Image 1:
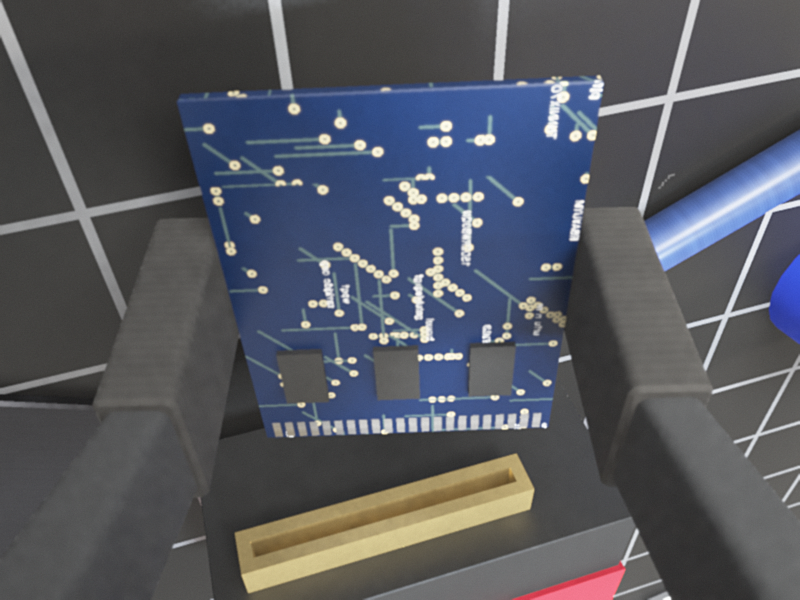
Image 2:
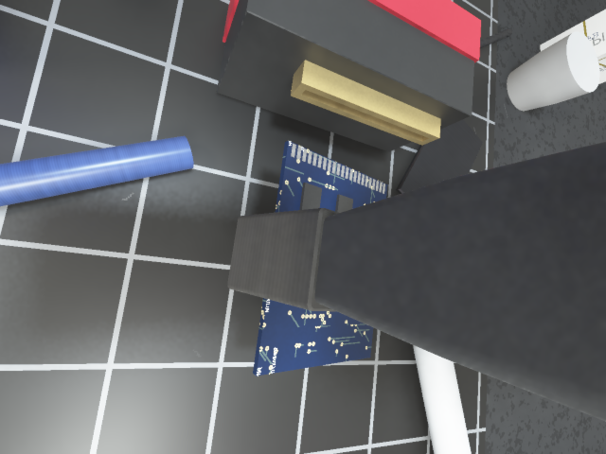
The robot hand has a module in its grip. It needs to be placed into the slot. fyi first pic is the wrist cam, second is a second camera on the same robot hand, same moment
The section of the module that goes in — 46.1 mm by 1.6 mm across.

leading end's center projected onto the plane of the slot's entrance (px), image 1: (408, 481)
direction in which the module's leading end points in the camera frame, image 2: [0.13, -0.99, 0.11]
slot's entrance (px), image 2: (370, 118)
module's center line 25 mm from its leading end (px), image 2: (334, 244)
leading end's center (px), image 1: (407, 429)
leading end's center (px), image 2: (343, 165)
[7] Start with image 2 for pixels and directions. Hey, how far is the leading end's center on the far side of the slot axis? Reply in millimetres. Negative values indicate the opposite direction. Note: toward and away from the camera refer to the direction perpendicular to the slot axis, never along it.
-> 1
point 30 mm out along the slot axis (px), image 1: (381, 406)
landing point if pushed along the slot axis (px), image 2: (348, 118)
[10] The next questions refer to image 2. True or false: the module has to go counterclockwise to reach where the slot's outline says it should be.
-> True.
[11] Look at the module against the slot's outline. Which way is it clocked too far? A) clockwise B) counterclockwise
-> A
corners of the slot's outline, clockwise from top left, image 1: (250, 541), (509, 467), (516, 481), (253, 557)
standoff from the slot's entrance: 16 mm
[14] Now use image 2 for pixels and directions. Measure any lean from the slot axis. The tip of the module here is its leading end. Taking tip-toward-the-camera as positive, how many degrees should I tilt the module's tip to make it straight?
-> -2 degrees
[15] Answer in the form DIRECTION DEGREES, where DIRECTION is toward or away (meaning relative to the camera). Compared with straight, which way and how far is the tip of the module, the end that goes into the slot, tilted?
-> toward 2
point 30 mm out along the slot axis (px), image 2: (361, 210)
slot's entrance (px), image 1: (387, 510)
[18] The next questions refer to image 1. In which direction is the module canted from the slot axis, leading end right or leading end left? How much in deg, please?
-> 1° right
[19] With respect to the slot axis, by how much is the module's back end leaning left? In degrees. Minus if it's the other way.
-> 1
